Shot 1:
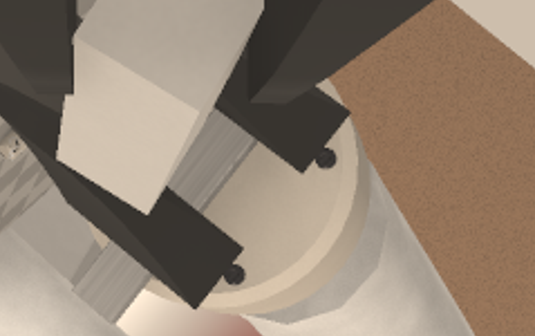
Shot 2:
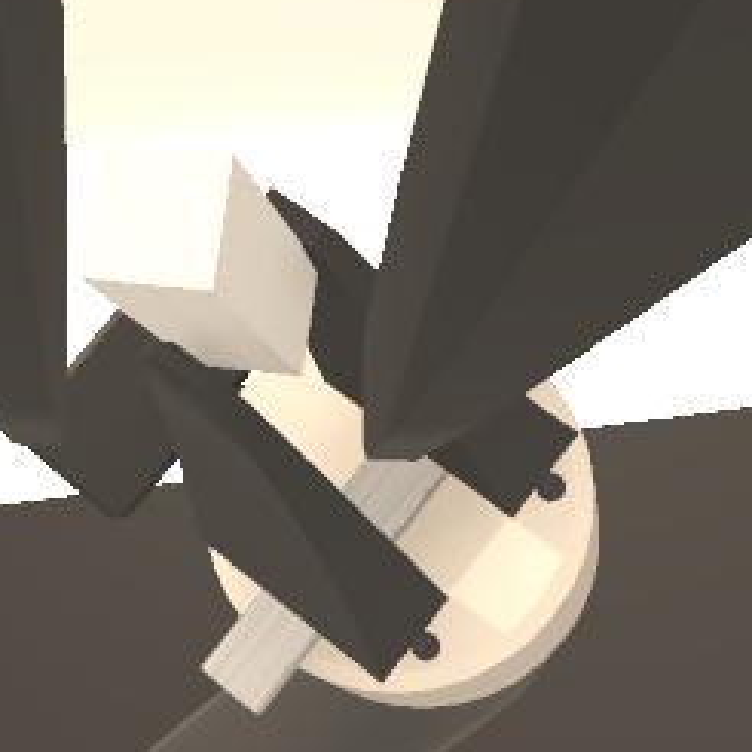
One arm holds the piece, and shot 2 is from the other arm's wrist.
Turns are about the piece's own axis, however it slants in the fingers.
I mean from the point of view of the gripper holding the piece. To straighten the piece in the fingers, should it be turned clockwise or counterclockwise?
Counterclockwise
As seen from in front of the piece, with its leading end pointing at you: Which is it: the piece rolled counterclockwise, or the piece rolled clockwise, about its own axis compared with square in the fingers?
Counterclockwise
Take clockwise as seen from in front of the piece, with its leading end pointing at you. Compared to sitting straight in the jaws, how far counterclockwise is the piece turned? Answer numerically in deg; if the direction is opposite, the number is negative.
29.5
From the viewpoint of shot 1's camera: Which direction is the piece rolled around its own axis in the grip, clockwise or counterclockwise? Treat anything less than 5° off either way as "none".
Clockwise
